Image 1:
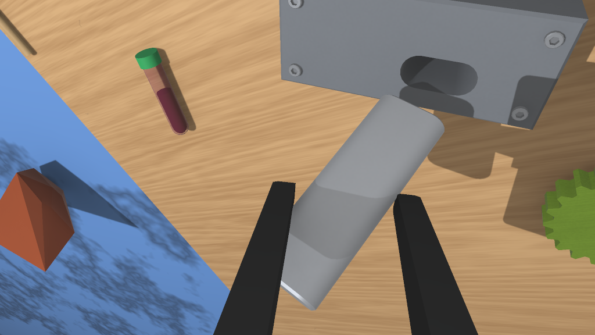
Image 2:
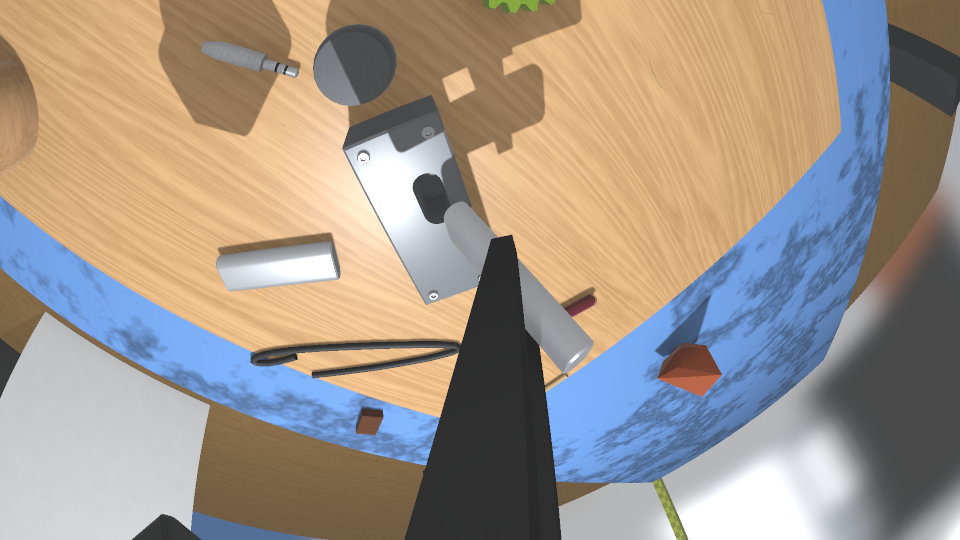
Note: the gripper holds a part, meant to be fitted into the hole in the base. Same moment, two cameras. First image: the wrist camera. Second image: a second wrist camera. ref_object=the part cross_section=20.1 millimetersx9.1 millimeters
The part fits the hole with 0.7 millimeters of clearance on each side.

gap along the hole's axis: 12.3 mm

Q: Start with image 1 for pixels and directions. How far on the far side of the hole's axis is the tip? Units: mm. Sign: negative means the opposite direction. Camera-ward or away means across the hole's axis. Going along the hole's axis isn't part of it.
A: 5.7
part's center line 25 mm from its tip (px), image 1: [362, 179]
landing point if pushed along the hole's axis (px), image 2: [451, 203]
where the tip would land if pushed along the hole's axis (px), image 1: [418, 90]
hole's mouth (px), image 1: [437, 76]

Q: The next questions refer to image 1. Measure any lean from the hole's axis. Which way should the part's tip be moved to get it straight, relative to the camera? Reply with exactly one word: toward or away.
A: away

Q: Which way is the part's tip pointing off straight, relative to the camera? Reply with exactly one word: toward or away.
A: toward
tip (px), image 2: [457, 221]
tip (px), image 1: [412, 113]

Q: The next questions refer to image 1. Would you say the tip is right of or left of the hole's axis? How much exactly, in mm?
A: 4.3 mm left
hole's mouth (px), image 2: [432, 199]
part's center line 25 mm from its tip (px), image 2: [503, 273]
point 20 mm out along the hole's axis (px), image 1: [429, 115]
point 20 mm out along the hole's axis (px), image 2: [439, 230]

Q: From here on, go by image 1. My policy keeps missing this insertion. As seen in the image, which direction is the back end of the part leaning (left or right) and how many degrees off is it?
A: Left, 20 degrees

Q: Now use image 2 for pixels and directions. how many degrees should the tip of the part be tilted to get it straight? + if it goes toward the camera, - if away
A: -19°
